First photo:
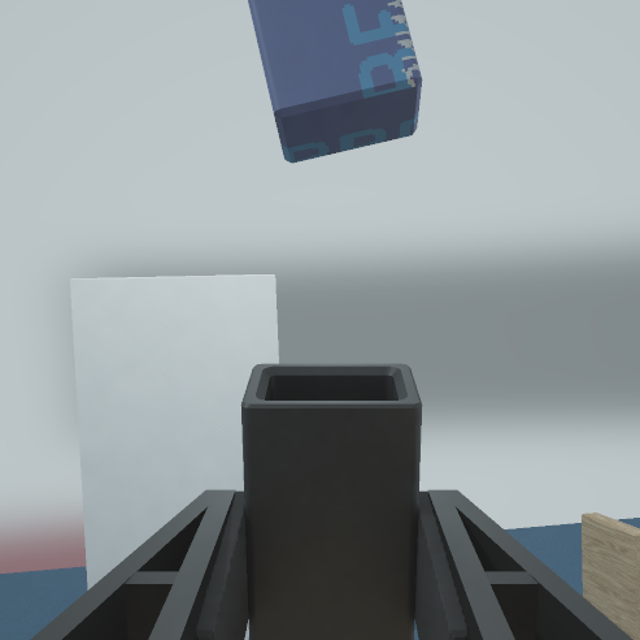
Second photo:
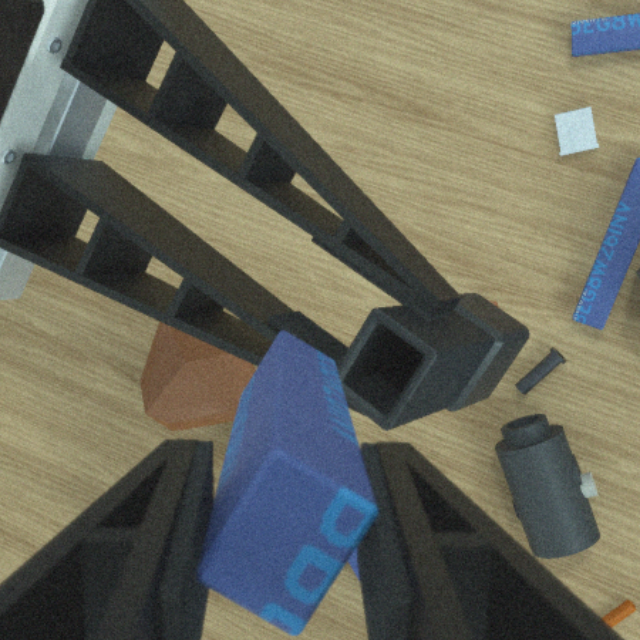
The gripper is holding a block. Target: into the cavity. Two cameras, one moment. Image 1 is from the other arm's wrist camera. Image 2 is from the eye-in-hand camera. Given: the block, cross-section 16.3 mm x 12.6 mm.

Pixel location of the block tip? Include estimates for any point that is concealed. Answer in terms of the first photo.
(350, 127)

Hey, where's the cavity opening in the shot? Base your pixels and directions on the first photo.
(331, 382)

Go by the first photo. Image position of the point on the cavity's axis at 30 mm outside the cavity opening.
(331, 140)

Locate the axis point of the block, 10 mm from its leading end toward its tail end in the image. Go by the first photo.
(331, 48)

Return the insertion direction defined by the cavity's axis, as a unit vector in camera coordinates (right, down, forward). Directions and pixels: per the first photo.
[0.00, 0.95, 0.31]

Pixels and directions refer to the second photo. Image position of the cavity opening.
(380, 369)

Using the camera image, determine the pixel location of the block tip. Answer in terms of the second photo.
(287, 379)

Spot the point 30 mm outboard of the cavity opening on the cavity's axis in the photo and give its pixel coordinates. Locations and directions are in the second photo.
(315, 385)

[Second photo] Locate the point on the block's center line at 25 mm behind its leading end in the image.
(287, 408)

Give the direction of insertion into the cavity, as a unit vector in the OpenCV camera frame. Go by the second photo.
[0.52, -0.06, 0.85]

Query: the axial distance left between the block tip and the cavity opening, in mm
31.6

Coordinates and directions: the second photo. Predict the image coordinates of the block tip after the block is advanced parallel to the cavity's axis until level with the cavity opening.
(358, 364)

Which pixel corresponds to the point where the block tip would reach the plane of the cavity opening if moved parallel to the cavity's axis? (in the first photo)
(348, 394)

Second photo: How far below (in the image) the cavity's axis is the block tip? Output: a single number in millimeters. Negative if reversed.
-2.2

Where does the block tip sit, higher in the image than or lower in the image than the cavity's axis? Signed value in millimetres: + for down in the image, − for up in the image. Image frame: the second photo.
-2.2

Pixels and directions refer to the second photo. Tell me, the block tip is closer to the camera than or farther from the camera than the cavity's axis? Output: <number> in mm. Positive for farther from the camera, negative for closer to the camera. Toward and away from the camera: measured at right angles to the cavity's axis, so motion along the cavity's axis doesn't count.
4.9

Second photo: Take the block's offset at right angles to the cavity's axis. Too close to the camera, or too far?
Too far.

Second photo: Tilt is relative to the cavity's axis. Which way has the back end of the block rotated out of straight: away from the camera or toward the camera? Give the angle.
Toward the camera, 29°

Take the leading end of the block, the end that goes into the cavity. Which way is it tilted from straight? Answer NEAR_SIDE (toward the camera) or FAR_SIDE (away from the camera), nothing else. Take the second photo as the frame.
FAR_SIDE

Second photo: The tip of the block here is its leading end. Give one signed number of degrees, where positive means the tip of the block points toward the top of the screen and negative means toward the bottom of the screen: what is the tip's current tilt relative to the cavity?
11

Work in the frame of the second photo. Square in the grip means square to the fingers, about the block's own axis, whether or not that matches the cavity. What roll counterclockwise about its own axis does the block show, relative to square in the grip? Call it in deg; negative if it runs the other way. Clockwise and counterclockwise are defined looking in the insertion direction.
-31

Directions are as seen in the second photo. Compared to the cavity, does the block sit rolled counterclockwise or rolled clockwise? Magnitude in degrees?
0°

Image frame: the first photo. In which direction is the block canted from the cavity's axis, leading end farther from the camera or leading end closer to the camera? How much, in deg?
28° closer

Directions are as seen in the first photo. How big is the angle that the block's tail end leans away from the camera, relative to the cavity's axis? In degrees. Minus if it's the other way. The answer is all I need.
28
